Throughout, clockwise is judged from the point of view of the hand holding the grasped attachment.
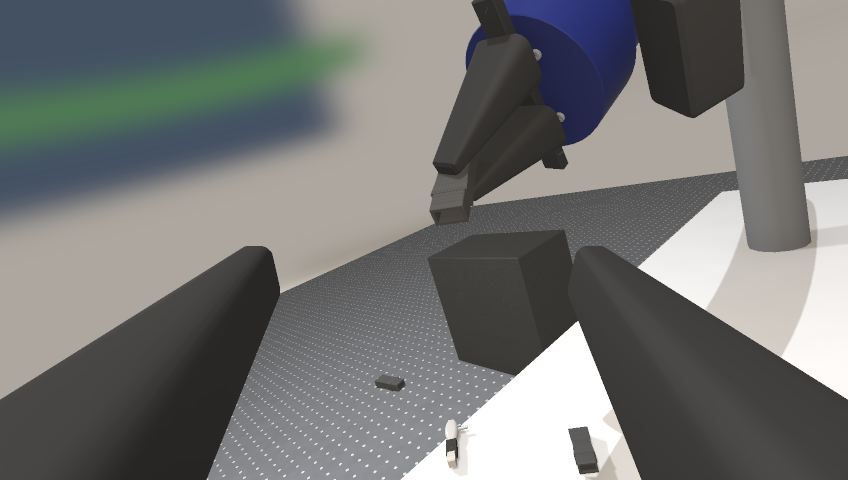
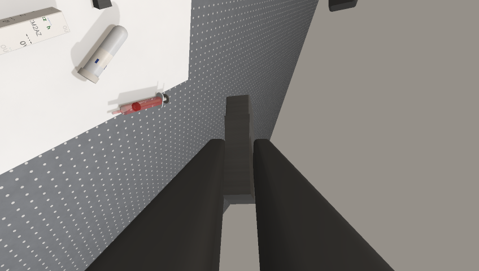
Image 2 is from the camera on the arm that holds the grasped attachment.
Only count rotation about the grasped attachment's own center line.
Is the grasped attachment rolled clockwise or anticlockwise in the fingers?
anticlockwise
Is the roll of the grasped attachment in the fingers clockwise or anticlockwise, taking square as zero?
anticlockwise
